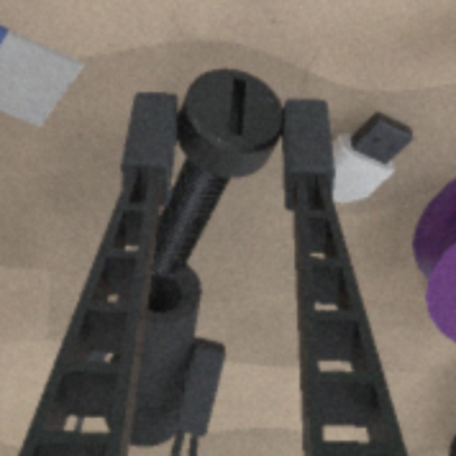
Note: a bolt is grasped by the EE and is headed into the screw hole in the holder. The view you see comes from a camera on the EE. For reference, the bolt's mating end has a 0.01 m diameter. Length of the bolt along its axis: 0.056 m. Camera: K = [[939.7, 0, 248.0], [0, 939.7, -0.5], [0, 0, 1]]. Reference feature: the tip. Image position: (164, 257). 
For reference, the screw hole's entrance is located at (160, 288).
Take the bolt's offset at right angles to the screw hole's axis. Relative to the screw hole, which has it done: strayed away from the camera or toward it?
toward
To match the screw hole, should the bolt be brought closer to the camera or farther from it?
Farther
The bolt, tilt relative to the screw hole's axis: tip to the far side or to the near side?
far side
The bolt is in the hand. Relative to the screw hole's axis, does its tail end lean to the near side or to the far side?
near side
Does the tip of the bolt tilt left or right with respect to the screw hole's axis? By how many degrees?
10° left
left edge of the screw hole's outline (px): (137, 285)
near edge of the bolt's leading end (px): (161, 277)
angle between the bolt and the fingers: 75°
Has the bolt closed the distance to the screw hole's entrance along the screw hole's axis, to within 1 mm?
no
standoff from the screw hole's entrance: 20.4 mm
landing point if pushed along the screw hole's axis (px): (157, 315)
